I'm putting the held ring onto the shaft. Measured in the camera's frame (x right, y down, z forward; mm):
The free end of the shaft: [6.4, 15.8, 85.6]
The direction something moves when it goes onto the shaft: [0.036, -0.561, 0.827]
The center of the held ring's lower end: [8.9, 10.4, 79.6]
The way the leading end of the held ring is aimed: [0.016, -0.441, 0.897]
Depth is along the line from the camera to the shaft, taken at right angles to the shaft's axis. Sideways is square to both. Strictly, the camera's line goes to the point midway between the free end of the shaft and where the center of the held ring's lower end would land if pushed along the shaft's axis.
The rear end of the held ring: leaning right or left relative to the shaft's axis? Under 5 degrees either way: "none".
none

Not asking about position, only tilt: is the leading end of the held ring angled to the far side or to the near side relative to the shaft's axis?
far side

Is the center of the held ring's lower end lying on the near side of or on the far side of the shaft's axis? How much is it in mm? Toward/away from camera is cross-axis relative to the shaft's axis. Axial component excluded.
near side, 8 mm

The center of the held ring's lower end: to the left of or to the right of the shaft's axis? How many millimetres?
right, 3 mm
